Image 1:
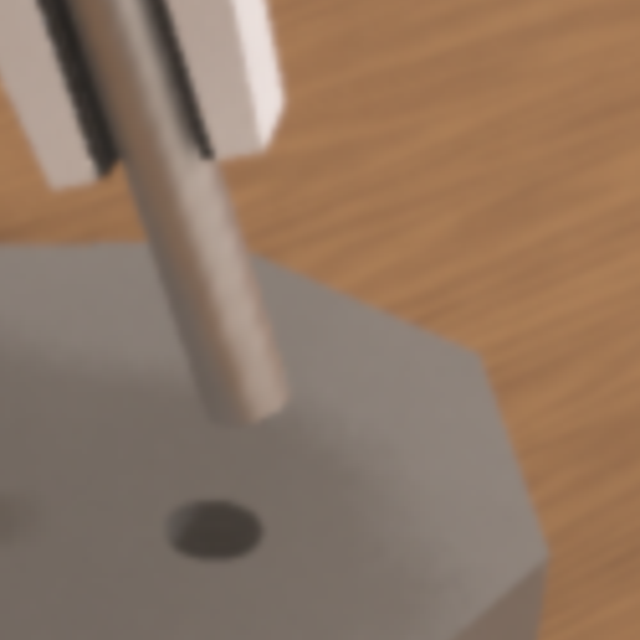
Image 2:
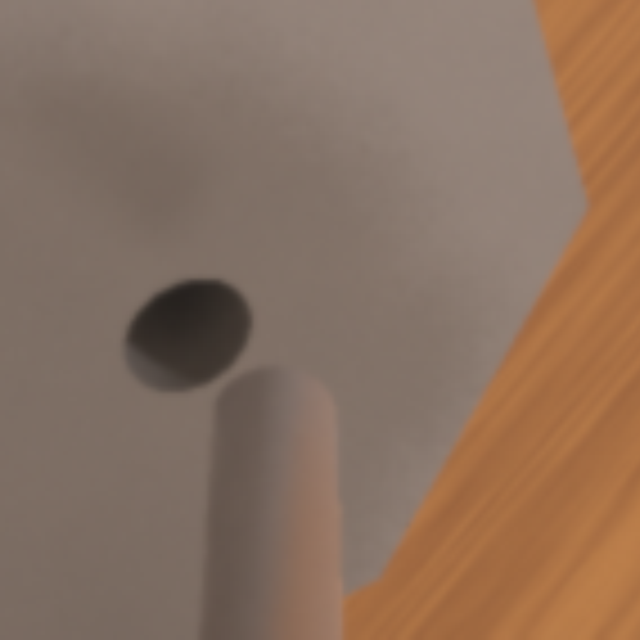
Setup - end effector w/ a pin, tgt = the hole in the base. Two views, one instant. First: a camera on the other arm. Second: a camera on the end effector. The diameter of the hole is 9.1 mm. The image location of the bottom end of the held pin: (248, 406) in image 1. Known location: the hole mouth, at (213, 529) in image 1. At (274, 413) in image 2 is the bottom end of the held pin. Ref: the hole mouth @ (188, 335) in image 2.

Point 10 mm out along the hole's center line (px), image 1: (216, 438)
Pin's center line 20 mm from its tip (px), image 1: (184, 205)
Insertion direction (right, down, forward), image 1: [-0.05, 0.80, 0.60]
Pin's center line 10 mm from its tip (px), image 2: (272, 534)
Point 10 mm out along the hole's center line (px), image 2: (230, 436)
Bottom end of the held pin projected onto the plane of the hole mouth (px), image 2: (220, 294)
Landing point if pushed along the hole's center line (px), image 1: (243, 515)

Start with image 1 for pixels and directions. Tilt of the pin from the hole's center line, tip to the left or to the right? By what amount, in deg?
18° right

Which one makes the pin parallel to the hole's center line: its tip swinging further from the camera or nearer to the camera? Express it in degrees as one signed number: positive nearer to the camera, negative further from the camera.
-4

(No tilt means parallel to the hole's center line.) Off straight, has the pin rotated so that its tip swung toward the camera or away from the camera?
Toward the camera

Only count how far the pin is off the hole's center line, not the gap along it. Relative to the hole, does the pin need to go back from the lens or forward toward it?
Forward toward the lens, 2.4 mm.

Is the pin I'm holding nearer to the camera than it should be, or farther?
It's farther than it should be.

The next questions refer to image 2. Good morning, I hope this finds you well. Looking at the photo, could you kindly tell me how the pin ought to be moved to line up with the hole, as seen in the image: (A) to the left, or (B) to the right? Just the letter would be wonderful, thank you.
A

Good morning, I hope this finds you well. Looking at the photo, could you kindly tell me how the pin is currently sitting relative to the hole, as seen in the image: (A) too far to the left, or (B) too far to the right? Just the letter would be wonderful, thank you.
B

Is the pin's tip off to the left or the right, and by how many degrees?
The right, 17°

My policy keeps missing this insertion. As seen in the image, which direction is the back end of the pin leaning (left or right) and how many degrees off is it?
Left, 17 degrees
